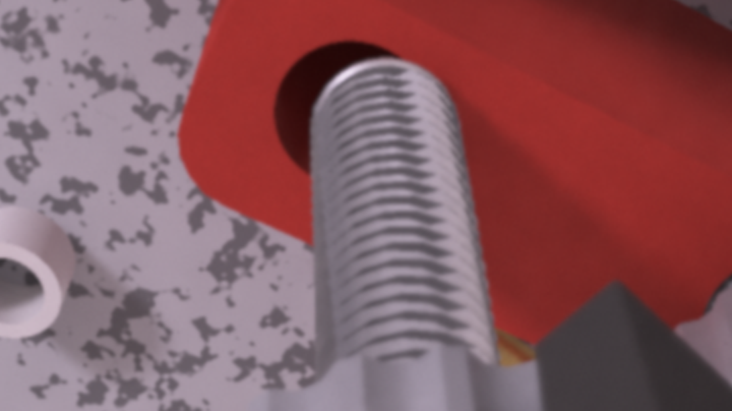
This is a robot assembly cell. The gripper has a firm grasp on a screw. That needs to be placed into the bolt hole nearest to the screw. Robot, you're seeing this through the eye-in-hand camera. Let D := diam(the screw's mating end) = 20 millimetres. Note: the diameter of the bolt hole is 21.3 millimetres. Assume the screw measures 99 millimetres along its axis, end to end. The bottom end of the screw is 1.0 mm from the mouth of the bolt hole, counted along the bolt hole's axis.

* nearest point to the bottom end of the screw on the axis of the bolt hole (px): (352, 120)
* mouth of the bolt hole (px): (352, 117)
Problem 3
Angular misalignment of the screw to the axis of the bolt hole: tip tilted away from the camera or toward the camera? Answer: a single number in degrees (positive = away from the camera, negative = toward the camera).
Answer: -3
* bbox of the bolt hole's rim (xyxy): [273, 40, 430, 188]
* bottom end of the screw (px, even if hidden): (384, 123)
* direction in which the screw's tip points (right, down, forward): [-0.07, -0.67, 0.74]
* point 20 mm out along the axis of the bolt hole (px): (346, 184)
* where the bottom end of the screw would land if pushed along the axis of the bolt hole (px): (385, 120)
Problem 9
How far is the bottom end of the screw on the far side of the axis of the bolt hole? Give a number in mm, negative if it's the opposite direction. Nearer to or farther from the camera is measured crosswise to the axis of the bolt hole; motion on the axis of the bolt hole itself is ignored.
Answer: +0.1
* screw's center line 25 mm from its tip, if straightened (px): (380, 210)
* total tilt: 5 deg
